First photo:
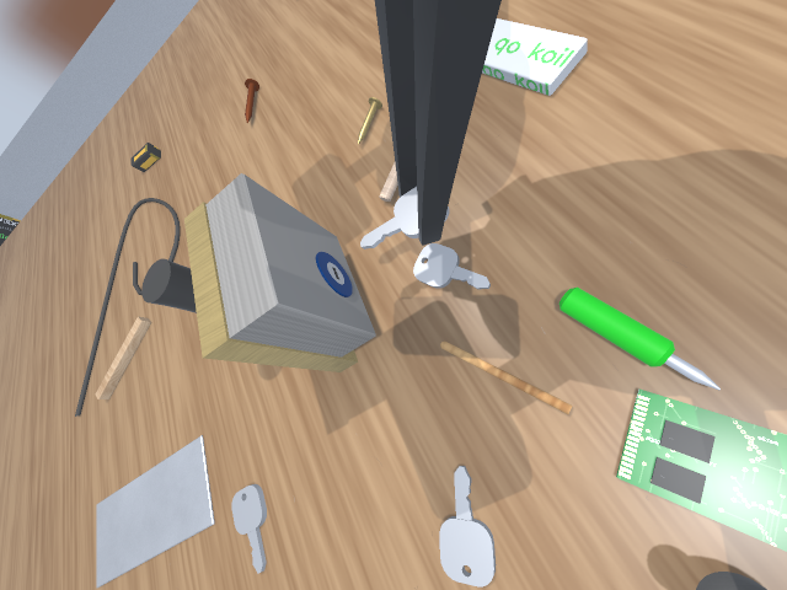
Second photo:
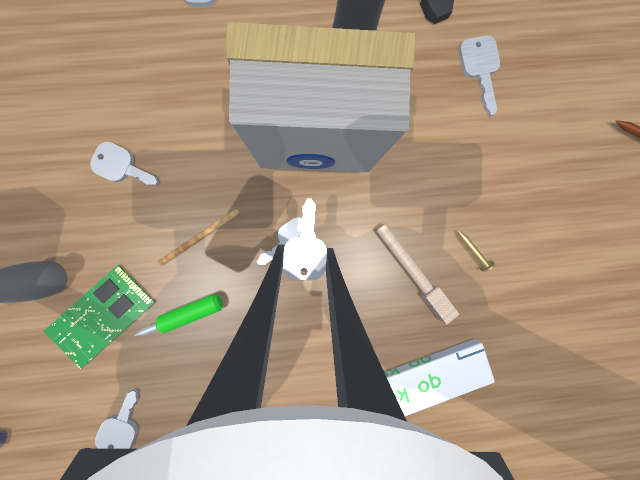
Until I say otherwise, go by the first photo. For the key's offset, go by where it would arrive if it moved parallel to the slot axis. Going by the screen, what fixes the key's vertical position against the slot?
Bring it lower
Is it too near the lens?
Yes
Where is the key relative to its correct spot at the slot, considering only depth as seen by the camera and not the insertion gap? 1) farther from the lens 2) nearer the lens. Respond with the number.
2
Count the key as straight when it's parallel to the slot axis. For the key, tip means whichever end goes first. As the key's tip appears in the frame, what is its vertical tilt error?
Tip tilted up
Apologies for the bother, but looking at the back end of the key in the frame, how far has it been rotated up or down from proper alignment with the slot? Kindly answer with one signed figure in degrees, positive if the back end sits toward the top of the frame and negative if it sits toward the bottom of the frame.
-3°
